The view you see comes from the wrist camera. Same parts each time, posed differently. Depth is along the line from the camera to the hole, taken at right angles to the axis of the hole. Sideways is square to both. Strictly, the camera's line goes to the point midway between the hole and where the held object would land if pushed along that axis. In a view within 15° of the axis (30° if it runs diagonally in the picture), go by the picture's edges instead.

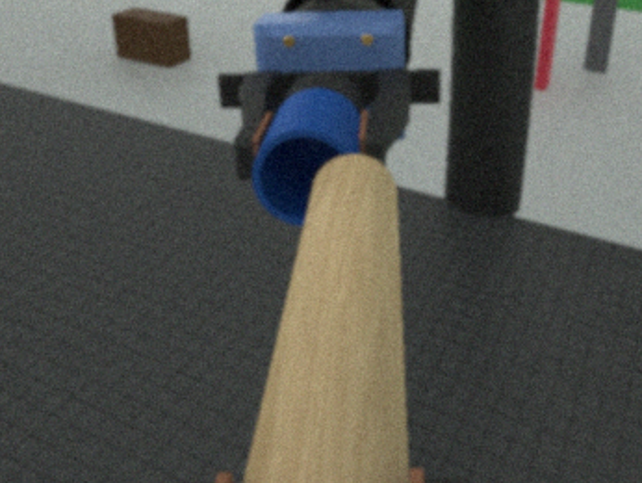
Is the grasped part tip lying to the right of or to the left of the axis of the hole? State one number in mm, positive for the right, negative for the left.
15.6
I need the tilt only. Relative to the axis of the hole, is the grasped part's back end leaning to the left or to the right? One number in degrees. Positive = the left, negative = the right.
0
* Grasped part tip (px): [354, 193]
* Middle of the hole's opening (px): [305, 179]
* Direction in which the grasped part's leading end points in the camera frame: [-0.01, -0.31, 0.95]

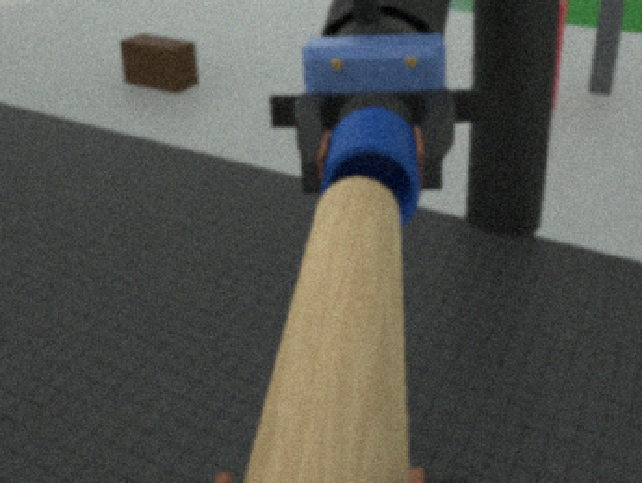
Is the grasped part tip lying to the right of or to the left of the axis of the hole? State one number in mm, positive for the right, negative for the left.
-3.3
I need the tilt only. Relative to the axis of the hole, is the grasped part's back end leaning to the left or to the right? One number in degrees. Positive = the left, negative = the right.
0
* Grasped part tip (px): [358, 216]
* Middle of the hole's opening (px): [370, 192]
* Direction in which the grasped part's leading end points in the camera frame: [-0.01, -0.24, 0.97]

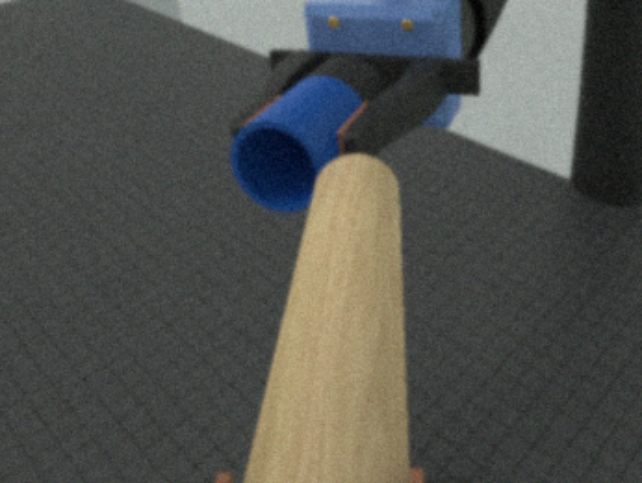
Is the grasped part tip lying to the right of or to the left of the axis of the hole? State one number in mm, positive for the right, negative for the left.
24.0
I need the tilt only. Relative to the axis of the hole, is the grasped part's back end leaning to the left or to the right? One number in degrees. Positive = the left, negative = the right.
-11
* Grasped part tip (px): [356, 193]
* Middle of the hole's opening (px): [275, 167]
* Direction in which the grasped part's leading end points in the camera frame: [-0.01, -0.31, 0.95]

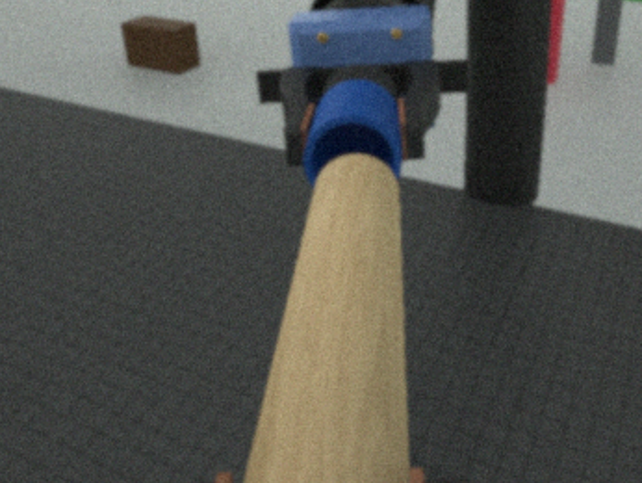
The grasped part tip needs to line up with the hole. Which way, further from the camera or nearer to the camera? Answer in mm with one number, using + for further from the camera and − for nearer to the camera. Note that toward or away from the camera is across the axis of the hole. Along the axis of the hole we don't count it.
0.6
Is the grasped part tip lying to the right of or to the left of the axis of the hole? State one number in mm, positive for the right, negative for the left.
2.4
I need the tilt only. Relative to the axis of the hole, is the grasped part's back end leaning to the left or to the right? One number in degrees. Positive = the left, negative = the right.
0
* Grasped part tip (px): [356, 193]
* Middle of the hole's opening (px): [352, 162]
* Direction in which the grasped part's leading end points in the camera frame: [-0.01, -0.31, 0.95]

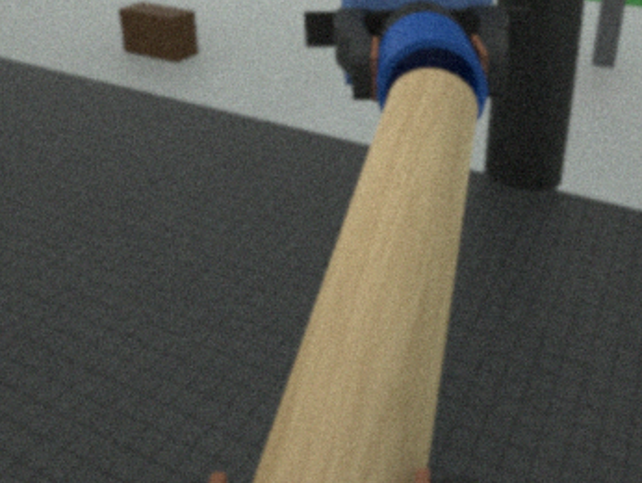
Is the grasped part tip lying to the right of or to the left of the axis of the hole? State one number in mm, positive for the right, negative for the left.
-0.9
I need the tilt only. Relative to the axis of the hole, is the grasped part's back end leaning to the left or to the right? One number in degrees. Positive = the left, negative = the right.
14
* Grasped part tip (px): [432, 107]
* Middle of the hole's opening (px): [432, 93]
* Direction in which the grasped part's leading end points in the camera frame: [0.19, -0.55, 0.82]

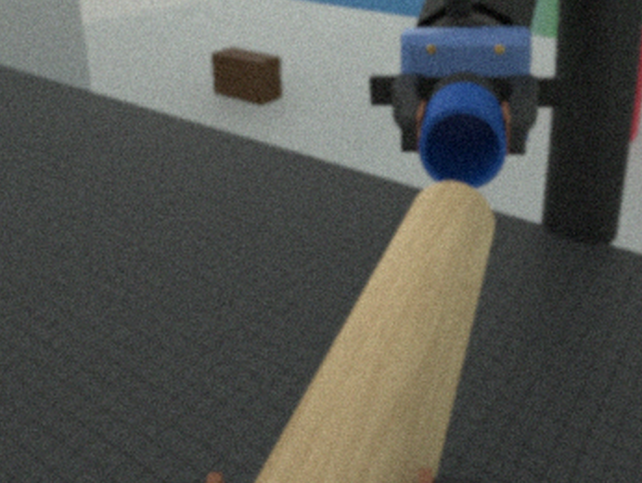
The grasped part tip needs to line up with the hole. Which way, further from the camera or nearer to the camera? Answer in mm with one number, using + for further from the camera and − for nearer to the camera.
-5.1
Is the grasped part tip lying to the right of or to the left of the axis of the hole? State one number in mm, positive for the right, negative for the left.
-1.9
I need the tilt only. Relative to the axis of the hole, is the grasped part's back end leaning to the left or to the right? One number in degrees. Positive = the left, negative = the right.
8
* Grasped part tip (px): [452, 221]
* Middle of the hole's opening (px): [462, 149]
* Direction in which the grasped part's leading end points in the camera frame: [0.25, -0.23, 0.94]

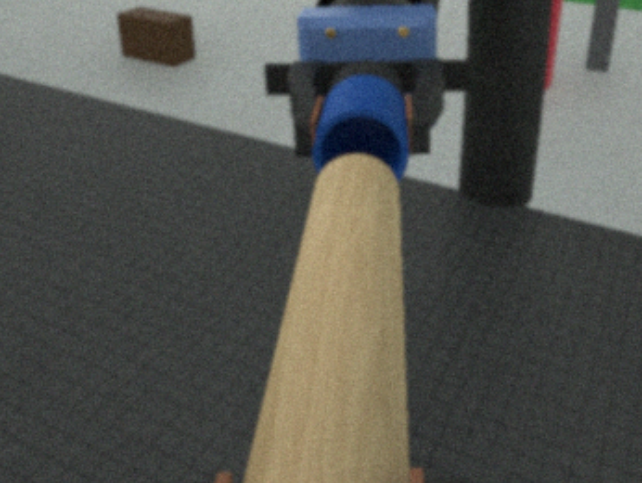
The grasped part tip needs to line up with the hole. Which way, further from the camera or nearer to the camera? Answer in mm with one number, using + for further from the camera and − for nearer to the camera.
0.0
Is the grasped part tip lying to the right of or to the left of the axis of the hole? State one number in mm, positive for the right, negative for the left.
0.0
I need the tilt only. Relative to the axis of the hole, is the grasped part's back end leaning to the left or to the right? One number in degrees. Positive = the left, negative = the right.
0
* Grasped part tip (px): [356, 193]
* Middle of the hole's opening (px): [360, 154]
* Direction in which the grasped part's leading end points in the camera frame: [-0.01, -0.31, 0.95]
